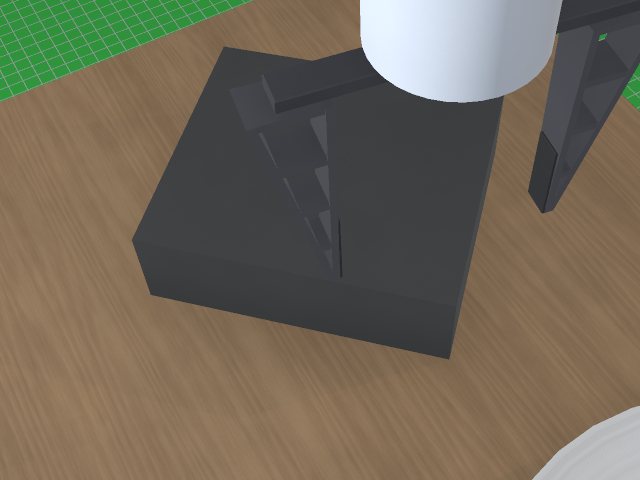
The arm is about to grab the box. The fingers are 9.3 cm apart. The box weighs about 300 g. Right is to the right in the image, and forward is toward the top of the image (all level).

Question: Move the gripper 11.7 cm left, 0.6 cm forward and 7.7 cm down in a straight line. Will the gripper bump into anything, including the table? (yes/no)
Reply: yes
